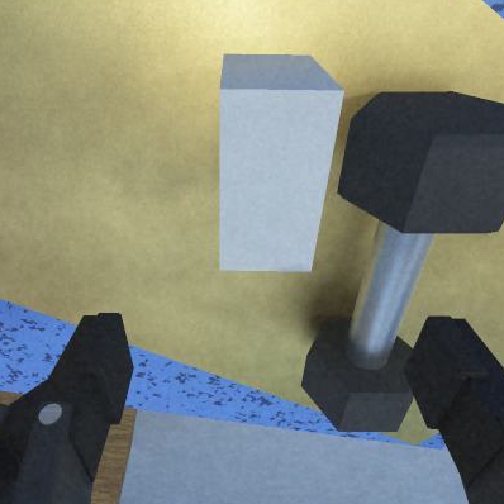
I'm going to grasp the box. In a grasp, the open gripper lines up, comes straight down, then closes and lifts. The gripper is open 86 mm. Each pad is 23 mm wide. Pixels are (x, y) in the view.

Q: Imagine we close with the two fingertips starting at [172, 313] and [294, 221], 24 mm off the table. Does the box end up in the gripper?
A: No.
